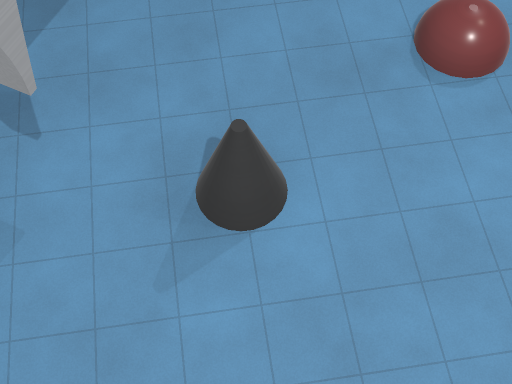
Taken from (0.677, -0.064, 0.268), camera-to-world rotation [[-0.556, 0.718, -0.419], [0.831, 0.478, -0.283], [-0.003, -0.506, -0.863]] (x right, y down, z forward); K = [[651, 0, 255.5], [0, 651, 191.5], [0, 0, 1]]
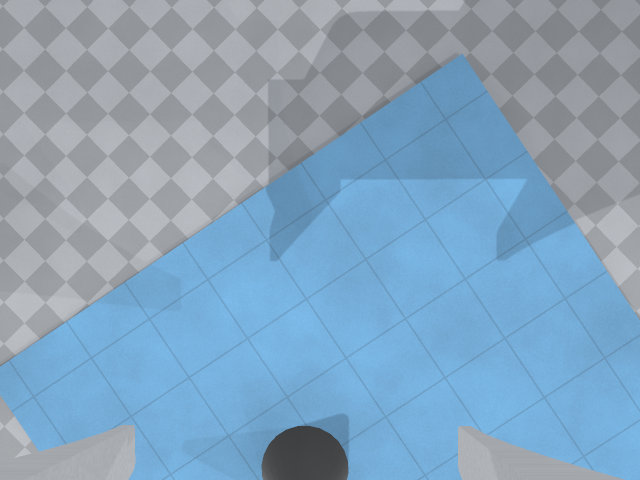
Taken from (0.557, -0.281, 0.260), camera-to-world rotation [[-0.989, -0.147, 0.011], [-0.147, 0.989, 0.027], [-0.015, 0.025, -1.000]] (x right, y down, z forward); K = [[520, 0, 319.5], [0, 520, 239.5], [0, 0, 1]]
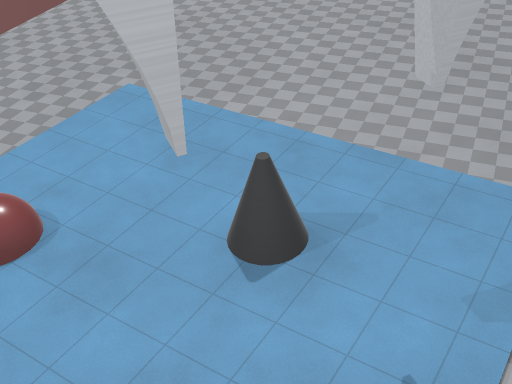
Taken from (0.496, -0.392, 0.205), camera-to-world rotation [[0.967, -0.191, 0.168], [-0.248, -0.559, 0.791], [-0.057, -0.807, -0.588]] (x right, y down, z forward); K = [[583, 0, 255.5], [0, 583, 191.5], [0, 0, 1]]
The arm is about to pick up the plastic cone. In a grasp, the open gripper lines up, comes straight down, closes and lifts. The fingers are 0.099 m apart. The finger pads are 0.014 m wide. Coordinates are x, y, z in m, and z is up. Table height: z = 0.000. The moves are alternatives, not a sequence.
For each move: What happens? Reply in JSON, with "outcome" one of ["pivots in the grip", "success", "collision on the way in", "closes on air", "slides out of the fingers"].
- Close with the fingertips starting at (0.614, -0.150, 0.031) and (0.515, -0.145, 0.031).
{"outcome": "slides out of the fingers"}
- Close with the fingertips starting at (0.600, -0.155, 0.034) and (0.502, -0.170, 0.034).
{"outcome": "success"}
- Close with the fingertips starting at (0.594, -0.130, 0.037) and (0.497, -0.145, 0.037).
{"outcome": "closes on air"}
